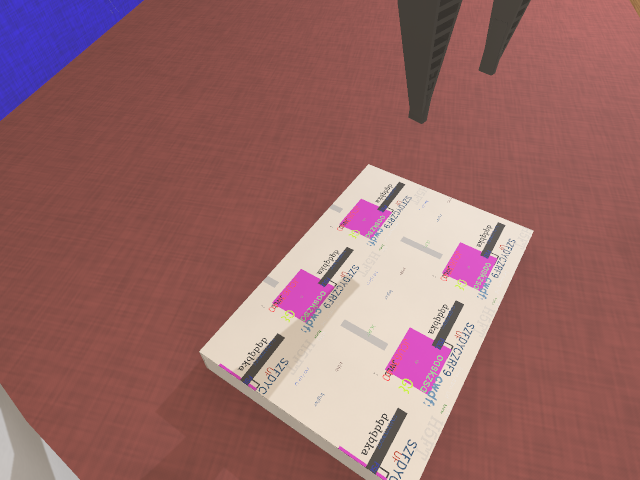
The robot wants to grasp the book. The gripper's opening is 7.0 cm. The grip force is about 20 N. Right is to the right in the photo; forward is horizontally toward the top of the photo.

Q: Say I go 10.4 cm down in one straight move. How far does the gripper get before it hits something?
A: About 9.3 cm
